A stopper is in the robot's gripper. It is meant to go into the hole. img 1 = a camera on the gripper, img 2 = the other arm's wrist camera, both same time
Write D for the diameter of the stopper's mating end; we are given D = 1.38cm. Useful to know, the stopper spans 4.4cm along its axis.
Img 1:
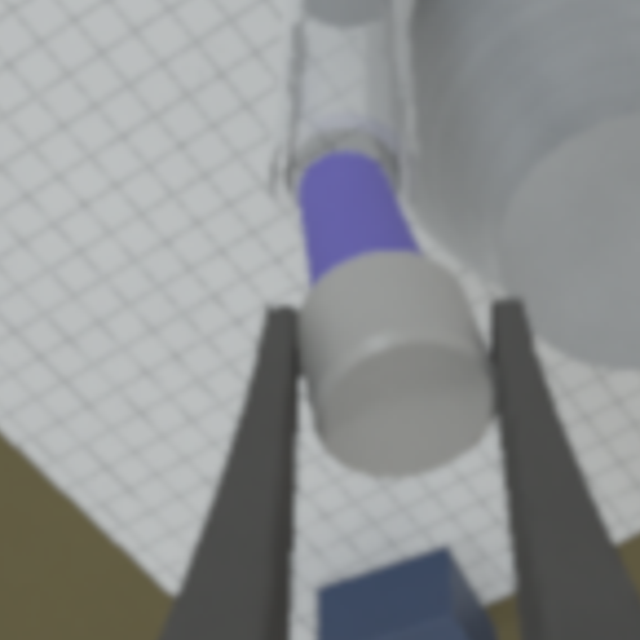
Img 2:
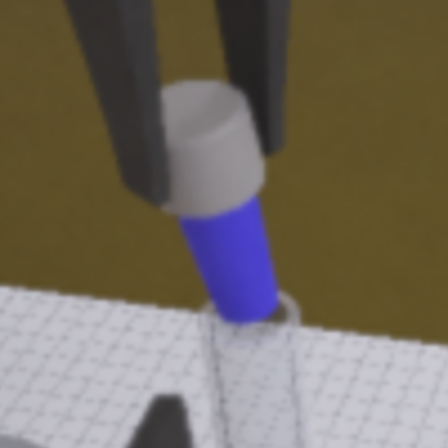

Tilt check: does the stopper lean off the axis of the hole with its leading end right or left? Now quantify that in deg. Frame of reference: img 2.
right, 8 degrees
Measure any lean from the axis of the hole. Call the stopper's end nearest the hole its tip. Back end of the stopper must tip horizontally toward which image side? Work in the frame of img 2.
Right
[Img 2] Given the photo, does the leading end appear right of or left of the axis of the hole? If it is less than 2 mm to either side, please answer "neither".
neither
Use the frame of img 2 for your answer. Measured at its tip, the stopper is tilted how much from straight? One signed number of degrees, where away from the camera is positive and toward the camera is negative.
+5°
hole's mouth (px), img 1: [343, 178]
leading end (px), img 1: [343, 191]
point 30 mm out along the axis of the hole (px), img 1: [341, 318]
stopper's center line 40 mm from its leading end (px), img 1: [402, 390]
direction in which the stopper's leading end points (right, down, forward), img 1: [-0.18, -0.54, 0.83]
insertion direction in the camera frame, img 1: [-0.02, -0.54, 0.84]
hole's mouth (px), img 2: [248, 316]
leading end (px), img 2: [247, 303]
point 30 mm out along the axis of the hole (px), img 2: [232, 178]
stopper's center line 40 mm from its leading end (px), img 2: [192, 127]
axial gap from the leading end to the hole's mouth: 2.9 mm
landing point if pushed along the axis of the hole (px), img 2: [248, 316]
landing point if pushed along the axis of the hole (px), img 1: [343, 179]
